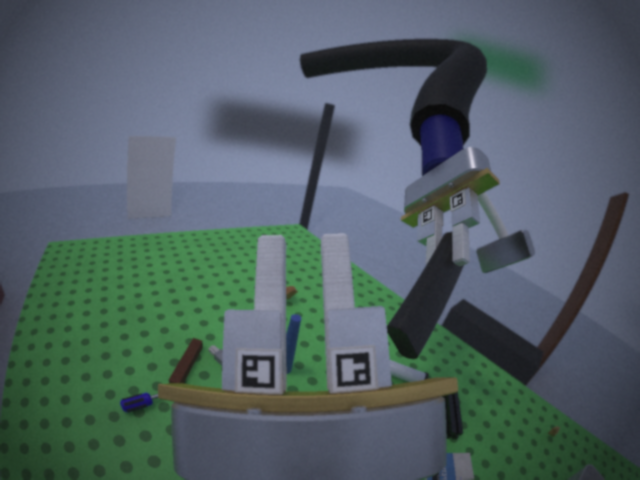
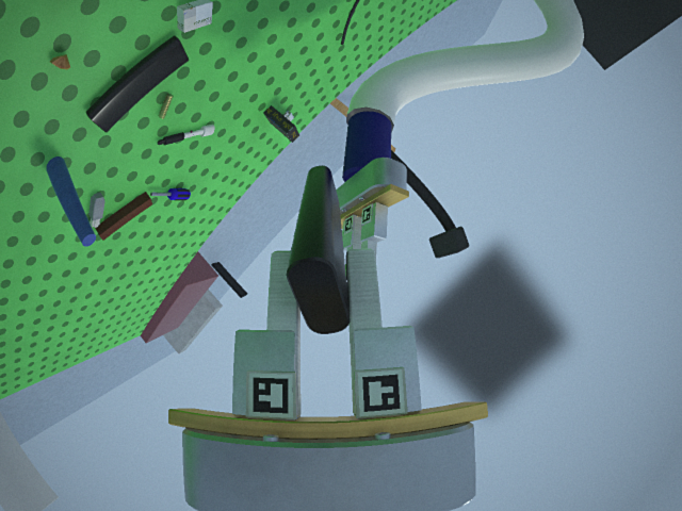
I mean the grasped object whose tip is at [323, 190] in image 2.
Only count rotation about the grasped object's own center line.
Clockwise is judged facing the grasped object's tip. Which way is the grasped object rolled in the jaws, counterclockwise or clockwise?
clockwise
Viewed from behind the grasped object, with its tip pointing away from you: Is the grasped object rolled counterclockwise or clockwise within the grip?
counterclockwise
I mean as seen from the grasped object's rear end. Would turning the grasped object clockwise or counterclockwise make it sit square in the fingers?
clockwise
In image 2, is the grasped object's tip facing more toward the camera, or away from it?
away
